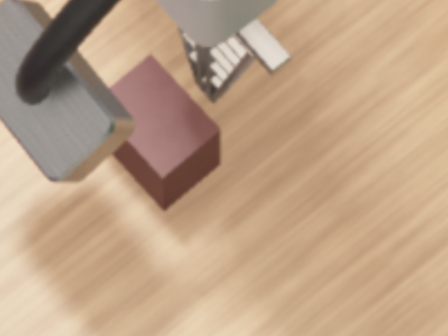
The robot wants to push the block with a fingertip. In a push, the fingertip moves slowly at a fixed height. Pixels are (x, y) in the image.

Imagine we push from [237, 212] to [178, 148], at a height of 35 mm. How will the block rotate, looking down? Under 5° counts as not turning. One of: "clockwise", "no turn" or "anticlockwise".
no turn
